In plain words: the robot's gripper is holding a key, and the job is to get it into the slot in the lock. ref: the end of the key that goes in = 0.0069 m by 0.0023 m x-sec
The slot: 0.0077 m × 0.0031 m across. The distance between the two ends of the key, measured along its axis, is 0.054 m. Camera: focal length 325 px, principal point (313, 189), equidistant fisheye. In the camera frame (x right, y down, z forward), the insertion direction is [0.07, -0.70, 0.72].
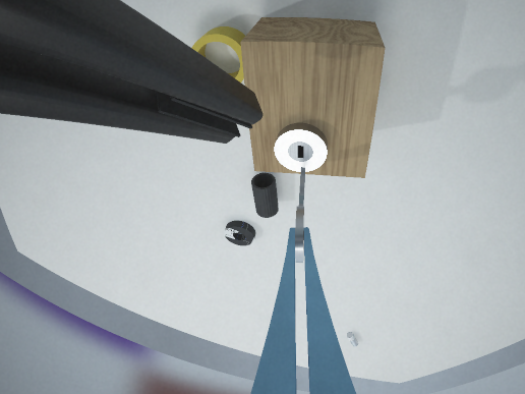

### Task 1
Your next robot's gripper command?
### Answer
Swing the key's rear end 4° left, pivoting on its leading end. Move the key 2.7 mm left and 10.7 mm towards the camera. Then slide it straight in.
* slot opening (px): (300, 151)
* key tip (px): (303, 168)
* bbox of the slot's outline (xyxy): [297, 145, 303, 158]
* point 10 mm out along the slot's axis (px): (298, 164)
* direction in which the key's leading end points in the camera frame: [0.01, -0.71, 0.71]
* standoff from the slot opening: 0.2 mm
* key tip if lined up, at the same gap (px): (300, 152)
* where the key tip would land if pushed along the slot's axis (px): (303, 168)
